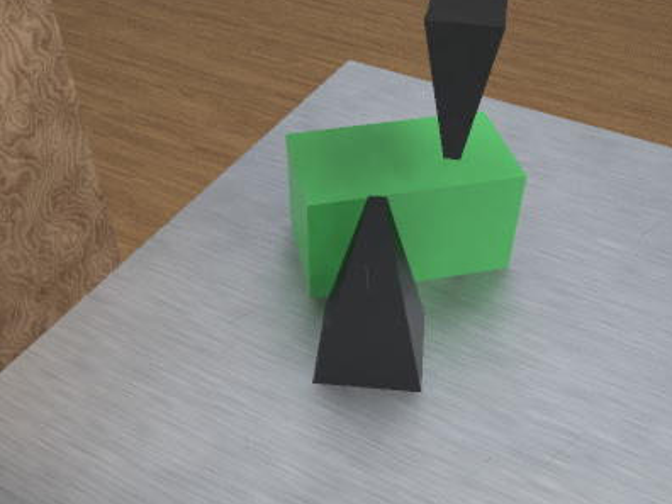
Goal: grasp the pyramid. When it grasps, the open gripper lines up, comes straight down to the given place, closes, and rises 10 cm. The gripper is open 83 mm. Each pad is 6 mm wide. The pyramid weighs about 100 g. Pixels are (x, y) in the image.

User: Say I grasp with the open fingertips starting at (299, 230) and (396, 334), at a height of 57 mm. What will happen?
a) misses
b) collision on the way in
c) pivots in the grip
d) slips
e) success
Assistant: d
